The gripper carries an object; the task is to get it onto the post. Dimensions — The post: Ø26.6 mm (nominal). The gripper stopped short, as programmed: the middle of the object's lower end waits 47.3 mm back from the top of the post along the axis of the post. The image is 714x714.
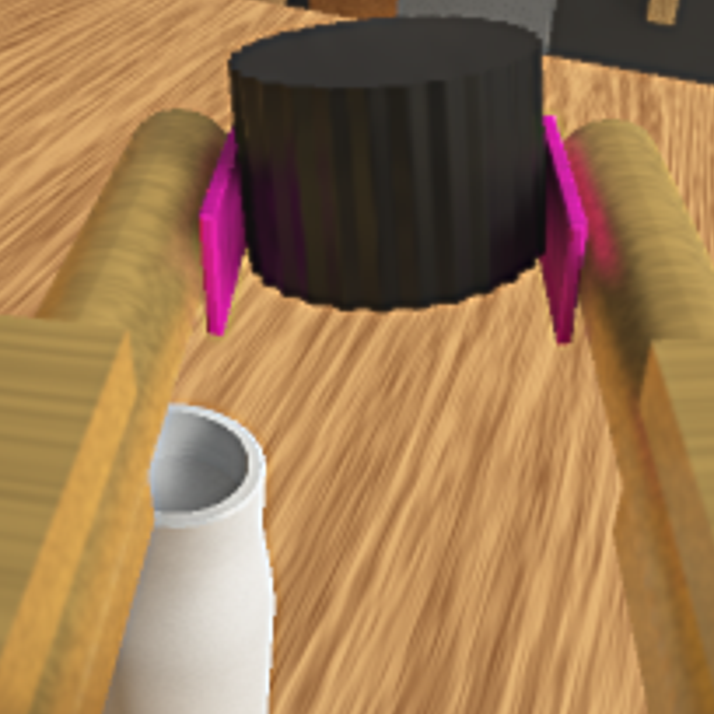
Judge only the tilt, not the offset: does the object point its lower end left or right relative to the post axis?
right
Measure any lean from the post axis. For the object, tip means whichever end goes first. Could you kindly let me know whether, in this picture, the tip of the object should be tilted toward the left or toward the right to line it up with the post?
The tip should be tilted toward the left.
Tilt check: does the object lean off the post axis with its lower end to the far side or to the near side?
near side
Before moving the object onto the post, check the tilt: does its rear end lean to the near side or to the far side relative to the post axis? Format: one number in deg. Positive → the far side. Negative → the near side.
9
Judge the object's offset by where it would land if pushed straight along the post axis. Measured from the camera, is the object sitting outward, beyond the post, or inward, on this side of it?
Inward
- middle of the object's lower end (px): [397, 244]
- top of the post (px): [174, 459]
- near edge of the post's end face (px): [164, 521]
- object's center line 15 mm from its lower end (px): [389, 119]
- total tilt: 13 degrees
